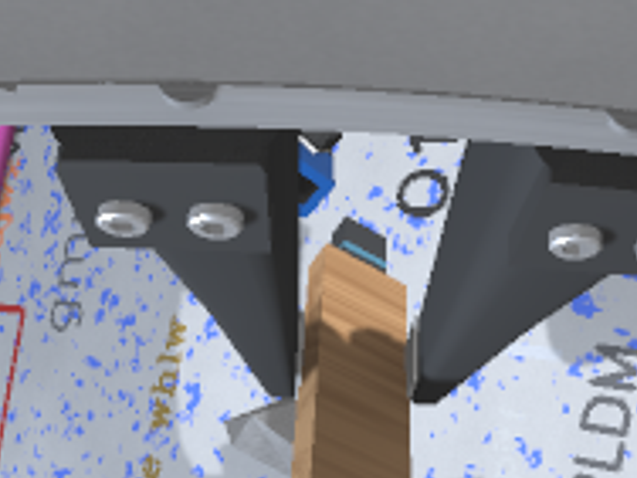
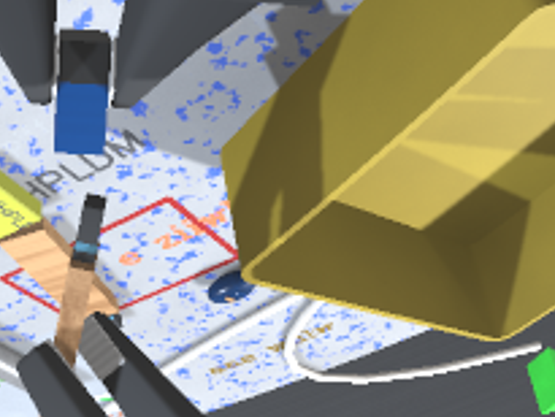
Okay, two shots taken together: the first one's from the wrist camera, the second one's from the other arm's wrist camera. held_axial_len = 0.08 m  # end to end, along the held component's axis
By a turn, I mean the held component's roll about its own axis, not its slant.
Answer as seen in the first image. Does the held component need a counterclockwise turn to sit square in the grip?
yes
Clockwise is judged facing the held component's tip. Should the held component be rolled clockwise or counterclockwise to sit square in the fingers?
clockwise
